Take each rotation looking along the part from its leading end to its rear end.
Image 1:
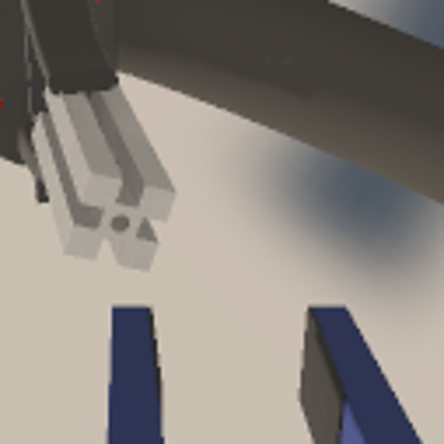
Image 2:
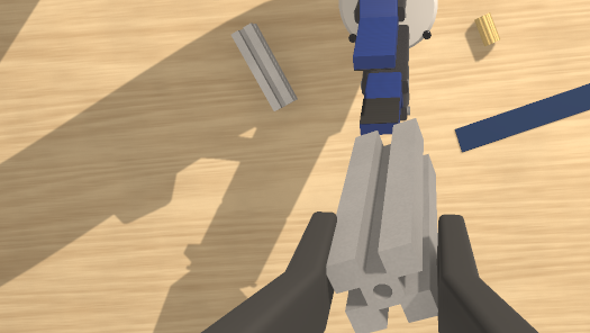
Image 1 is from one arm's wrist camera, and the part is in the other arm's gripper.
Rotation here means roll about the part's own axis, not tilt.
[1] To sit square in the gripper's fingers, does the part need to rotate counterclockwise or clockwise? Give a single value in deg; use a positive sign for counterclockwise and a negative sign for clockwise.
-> 20
